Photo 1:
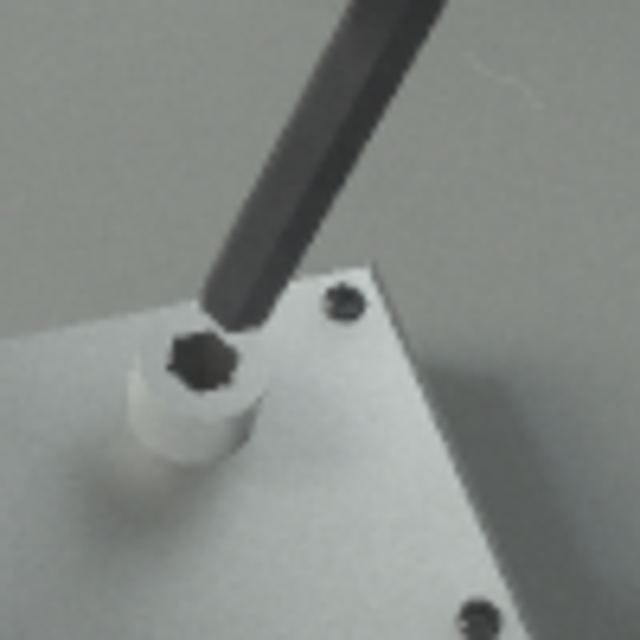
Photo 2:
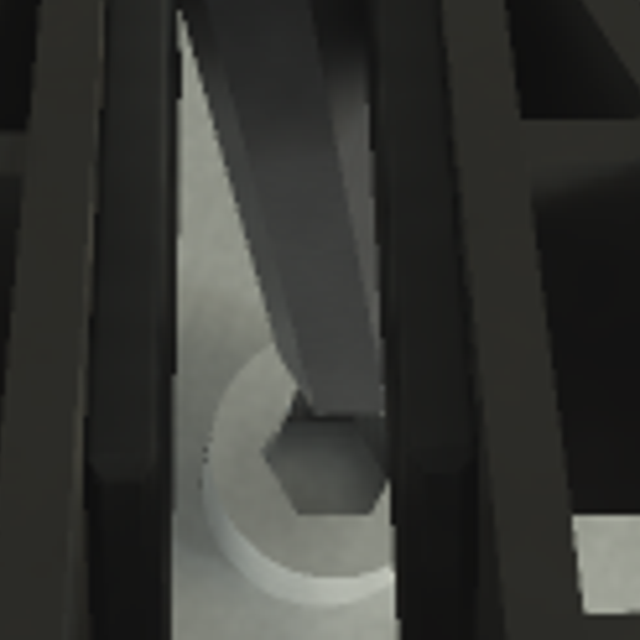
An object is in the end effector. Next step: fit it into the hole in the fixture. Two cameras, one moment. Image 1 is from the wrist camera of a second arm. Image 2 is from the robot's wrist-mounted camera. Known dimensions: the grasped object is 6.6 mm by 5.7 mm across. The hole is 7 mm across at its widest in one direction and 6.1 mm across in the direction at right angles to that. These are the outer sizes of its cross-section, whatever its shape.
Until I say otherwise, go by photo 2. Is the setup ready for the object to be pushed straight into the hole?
Not yet. Tilt the object's top 8° to the right, pivoting on its tip. Move the object 2 mm toward the bottom of the picture. Then push it straight in.
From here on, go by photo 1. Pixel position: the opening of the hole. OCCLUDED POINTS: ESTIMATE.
[203, 361]
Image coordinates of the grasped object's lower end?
[232, 305]
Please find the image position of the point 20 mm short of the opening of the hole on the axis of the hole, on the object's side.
[238, 232]
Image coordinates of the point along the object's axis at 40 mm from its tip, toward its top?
[392, 12]
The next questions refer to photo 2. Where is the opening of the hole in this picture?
[332, 451]
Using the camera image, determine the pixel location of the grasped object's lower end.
[350, 353]
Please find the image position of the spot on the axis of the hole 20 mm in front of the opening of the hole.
[369, 360]
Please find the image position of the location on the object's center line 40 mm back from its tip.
[289, 69]
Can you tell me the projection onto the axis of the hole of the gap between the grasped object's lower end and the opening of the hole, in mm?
12 mm
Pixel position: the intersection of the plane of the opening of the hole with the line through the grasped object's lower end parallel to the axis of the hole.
[329, 408]
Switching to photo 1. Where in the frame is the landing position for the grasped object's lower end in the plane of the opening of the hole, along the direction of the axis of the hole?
[212, 380]
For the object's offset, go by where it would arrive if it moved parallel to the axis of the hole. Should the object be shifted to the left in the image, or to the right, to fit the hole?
It should be shifted to the left.
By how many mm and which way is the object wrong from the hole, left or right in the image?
1 mm right
